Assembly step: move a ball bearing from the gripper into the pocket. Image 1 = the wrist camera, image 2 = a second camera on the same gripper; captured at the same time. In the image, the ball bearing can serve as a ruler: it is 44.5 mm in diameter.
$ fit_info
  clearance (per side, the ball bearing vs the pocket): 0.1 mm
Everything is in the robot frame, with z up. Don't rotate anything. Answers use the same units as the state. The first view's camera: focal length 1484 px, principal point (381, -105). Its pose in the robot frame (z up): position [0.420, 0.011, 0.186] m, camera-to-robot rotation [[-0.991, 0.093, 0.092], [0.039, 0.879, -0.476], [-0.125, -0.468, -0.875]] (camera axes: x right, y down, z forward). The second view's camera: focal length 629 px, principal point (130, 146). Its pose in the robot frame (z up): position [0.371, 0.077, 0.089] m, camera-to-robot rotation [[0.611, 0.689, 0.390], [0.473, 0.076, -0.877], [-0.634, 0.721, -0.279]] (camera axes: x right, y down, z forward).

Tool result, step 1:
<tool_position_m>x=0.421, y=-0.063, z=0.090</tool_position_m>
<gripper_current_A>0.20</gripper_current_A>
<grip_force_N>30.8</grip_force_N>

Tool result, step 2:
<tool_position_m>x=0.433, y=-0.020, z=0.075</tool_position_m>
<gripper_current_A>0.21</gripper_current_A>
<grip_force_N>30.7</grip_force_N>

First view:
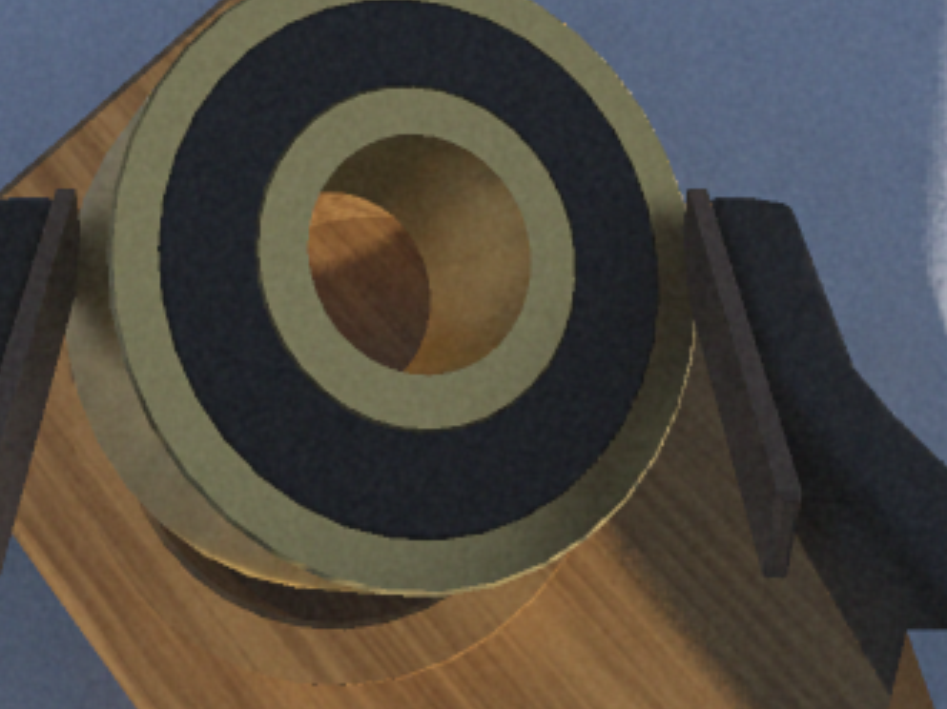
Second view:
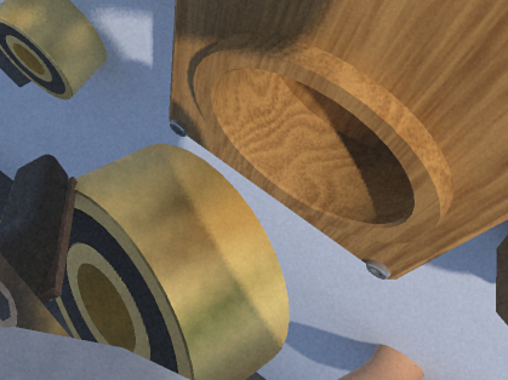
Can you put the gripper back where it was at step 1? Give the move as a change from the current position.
x=-0.012, y=-0.043, z=0.015
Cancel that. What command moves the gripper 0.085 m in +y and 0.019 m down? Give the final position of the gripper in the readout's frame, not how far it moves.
x=0.433, y=0.065, z=0.056
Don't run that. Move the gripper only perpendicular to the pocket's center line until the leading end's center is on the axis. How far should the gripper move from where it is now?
x=0.005, y=0.001, z=0.000
